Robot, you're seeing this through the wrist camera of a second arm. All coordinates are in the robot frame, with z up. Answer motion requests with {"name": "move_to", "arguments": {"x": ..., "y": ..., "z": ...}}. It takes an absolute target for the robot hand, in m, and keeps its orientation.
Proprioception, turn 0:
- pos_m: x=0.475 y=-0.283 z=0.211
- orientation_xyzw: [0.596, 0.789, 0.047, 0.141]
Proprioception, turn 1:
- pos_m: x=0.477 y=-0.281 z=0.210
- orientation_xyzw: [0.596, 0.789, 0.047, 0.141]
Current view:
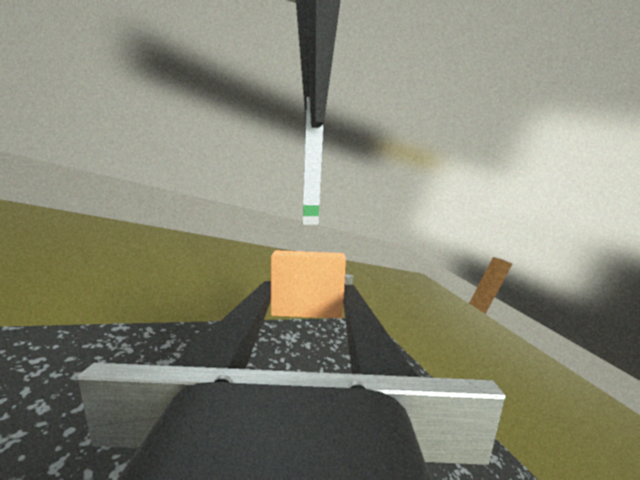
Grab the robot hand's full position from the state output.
x=0.477 y=-0.281 z=0.210

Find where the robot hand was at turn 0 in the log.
x=0.475 y=-0.283 z=0.211

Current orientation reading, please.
[0.596, 0.789, 0.047, 0.141]
